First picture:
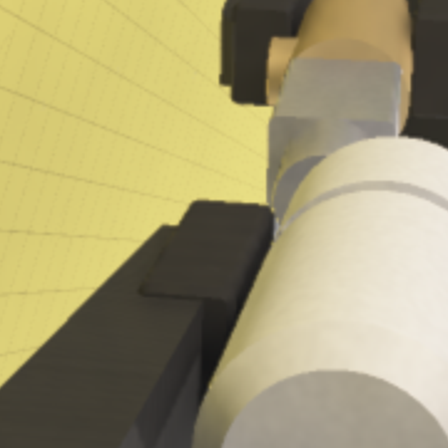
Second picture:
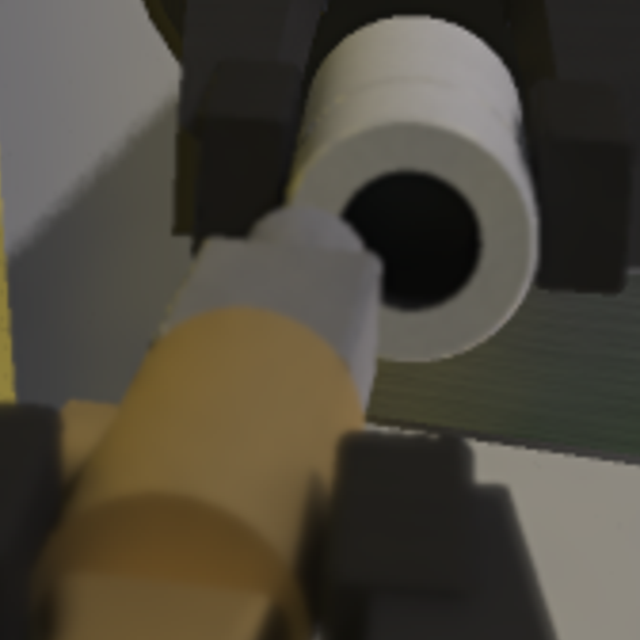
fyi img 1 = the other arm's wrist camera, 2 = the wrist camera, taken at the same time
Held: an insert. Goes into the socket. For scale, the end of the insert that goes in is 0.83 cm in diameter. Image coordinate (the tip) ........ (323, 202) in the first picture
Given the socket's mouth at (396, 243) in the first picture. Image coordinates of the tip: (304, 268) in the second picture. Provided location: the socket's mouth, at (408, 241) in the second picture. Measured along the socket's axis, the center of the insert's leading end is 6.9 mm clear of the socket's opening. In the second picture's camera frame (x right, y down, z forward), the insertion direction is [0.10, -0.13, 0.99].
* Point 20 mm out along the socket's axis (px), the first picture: (418, 150)
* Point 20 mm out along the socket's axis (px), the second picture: (404, 350)
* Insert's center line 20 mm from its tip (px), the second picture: (259, 385)
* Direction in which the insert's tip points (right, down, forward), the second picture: [0.16, -0.13, 0.98]
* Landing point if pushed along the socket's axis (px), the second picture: (310, 234)
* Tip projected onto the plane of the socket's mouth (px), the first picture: (309, 237)

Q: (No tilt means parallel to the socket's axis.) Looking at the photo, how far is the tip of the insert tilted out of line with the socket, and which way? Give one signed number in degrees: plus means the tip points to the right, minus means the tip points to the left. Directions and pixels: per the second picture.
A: 4°

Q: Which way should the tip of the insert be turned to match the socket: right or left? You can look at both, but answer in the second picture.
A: Left

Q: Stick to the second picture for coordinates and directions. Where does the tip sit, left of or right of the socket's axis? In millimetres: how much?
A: 6.5 mm left
